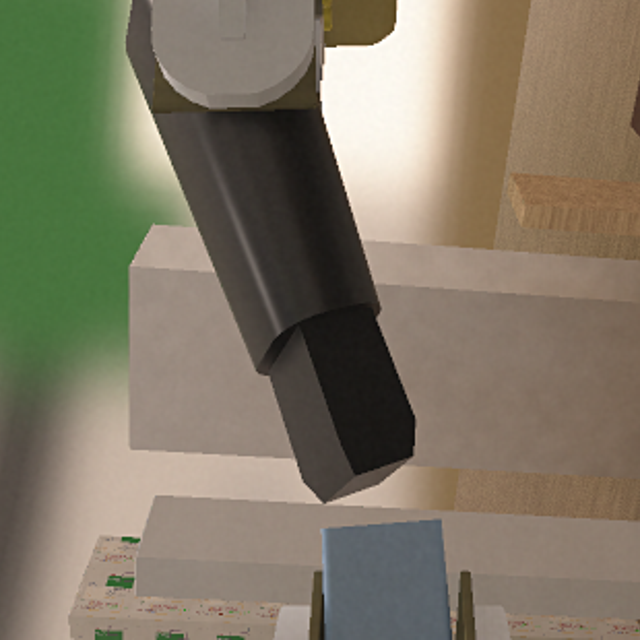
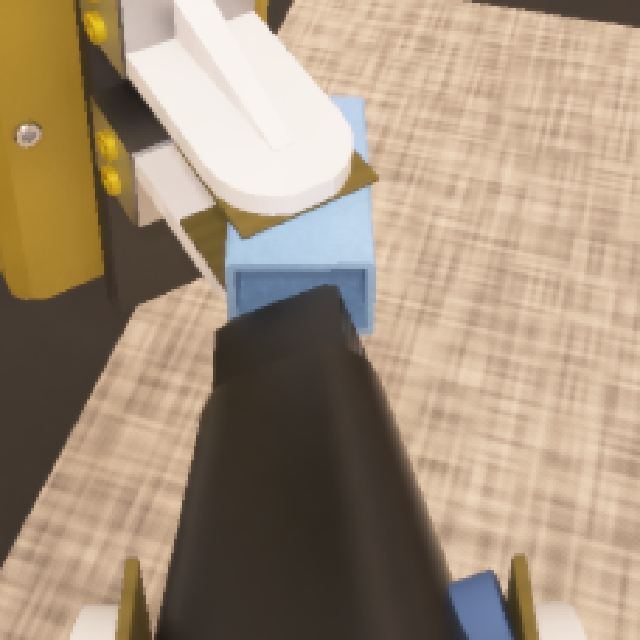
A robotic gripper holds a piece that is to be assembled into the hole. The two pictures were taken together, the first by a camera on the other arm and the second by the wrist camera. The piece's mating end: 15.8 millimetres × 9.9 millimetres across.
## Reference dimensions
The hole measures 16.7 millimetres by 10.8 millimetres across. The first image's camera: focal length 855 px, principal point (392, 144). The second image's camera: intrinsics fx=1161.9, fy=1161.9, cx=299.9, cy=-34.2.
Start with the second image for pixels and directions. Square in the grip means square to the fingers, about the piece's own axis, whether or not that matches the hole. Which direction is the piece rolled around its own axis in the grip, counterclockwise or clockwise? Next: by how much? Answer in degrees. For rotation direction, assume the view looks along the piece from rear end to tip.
20° counterclockwise
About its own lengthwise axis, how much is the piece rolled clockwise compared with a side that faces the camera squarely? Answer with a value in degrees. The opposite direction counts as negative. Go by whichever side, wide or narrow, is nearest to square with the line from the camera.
-18
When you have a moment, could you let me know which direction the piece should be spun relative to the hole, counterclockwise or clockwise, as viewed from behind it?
Clockwise
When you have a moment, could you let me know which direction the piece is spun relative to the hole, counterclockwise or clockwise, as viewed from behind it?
Counterclockwise
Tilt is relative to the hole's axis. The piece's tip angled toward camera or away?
away
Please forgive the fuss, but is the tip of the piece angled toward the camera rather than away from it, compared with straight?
No
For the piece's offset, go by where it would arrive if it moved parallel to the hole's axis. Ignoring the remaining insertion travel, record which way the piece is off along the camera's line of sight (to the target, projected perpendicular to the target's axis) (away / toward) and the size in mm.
Toward, 1 mm
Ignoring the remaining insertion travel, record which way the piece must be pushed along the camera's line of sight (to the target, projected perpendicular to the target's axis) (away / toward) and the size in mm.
Away, 1 mm
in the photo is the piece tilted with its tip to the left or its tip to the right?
left
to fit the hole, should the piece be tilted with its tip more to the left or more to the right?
right
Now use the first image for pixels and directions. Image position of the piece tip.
(367, 480)
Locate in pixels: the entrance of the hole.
(379, 527)
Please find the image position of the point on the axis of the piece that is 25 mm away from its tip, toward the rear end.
(301, 293)
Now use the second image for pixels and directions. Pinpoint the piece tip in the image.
(289, 326)
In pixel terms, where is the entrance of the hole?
(300, 300)
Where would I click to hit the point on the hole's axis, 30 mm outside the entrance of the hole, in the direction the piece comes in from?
(300, 517)
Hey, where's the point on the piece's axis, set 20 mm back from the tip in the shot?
(296, 428)
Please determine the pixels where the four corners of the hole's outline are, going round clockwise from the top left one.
(233, 271), (366, 269), (365, 329), (238, 330)
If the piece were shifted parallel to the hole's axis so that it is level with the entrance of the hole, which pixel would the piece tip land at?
(290, 294)
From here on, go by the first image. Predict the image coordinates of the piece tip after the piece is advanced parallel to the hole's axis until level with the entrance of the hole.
(370, 527)
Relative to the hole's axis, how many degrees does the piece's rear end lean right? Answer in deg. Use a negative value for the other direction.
-17
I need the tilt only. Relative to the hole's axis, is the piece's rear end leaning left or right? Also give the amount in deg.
17° left
